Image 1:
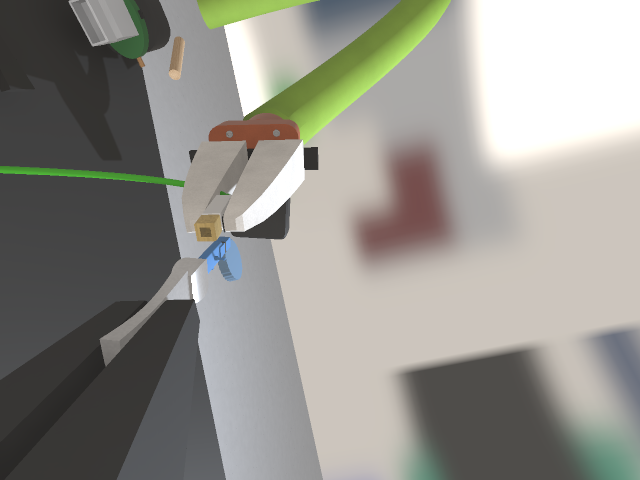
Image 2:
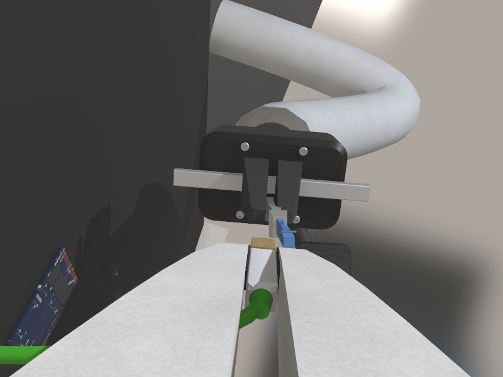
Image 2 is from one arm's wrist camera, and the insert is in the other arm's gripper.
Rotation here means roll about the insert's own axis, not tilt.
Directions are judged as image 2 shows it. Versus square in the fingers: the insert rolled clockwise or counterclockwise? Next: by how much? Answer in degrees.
4° counterclockwise
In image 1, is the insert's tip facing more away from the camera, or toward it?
away
